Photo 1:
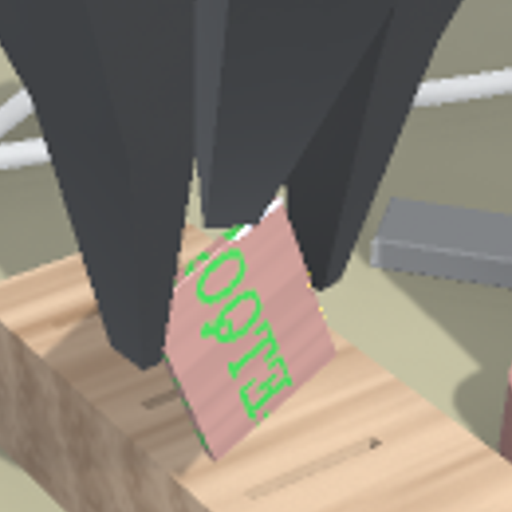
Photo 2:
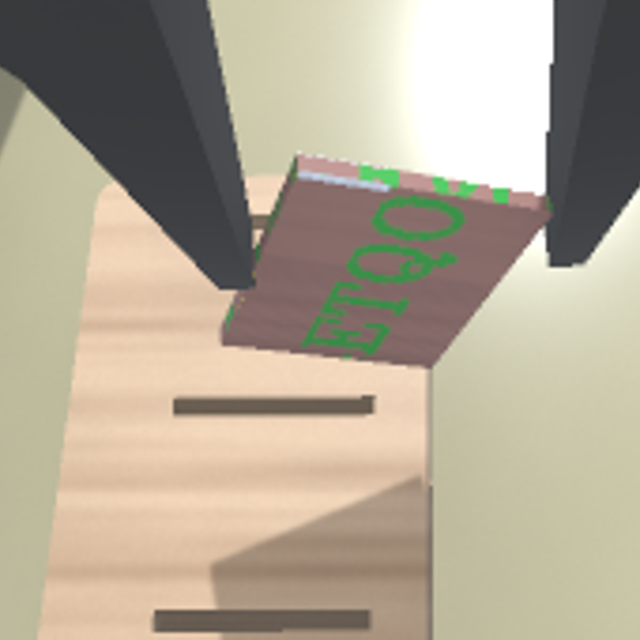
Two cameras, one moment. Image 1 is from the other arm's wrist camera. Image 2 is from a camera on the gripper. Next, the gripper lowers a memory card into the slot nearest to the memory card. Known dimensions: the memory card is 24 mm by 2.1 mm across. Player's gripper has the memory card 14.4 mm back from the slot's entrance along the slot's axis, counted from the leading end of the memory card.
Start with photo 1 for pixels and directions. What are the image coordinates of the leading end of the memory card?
(272, 406)

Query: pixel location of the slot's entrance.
(312, 467)

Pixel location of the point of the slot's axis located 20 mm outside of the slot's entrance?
(320, 357)

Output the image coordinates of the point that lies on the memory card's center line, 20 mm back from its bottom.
(234, 312)

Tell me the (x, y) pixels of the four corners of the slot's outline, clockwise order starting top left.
(241, 492), (371, 435), (382, 444), (251, 501)

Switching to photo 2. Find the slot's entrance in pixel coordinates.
(274, 406)

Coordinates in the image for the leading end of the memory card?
(328, 349)

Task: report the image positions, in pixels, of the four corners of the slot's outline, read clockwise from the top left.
(174, 398), (375, 396), (375, 414), (172, 416)

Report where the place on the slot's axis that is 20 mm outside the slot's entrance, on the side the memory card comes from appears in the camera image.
(249, 320)

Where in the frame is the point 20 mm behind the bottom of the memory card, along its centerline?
(386, 254)

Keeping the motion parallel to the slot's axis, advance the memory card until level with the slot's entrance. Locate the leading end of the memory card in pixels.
(339, 409)

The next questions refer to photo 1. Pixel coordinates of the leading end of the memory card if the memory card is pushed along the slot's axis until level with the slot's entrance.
(268, 484)

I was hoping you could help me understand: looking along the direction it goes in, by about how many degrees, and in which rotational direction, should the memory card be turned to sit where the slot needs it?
4° clockwise

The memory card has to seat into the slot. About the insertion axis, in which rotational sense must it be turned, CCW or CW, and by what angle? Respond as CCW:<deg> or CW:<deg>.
CW:4

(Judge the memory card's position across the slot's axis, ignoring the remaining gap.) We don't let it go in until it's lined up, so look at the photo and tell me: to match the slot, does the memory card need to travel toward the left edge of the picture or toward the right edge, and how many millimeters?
Toward the right edge, 6.4 mm

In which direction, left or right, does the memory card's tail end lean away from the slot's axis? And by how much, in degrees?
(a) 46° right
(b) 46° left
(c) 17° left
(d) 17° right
c

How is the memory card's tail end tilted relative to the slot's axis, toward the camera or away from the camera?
Toward

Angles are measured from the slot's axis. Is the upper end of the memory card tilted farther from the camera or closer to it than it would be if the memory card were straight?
closer

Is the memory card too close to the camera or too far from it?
Too close

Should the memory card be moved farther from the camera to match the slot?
Yes

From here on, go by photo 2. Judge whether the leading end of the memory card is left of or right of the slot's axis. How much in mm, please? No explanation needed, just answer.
7.5 mm right

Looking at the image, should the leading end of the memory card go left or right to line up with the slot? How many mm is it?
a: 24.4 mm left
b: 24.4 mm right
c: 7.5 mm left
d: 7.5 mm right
c
